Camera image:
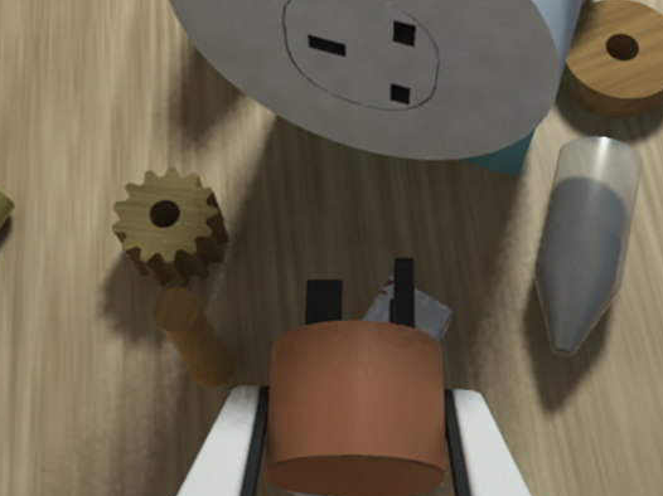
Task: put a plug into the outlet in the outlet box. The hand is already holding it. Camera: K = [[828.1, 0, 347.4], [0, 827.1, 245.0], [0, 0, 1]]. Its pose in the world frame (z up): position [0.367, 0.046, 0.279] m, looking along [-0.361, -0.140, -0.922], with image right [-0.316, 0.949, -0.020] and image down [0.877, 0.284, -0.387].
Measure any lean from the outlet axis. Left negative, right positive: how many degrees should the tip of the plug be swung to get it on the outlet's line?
16°
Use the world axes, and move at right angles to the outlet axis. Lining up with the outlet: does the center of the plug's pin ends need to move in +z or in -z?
+z
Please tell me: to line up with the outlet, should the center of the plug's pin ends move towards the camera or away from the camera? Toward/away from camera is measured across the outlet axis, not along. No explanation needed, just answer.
towards
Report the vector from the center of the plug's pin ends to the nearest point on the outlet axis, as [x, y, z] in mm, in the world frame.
[0.0, -12.8, 26.4]
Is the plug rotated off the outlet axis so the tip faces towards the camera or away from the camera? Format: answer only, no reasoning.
away
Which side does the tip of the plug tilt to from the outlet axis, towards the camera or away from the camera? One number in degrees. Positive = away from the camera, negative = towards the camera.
+7
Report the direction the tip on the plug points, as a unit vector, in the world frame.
[-0.95, -0.30, -0.07]
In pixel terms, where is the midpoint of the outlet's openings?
(359, 54)
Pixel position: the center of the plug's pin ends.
(358, 282)
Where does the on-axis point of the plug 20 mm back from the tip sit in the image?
(356, 368)
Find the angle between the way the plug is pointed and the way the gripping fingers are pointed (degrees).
38
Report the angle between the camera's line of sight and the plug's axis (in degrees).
66
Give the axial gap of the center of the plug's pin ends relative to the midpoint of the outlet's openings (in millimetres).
40.8
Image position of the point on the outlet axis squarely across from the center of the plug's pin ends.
(295, 218)
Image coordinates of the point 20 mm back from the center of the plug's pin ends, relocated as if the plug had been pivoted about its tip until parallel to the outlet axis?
(329, 365)
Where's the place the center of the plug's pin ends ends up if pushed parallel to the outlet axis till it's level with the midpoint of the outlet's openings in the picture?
(410, 132)
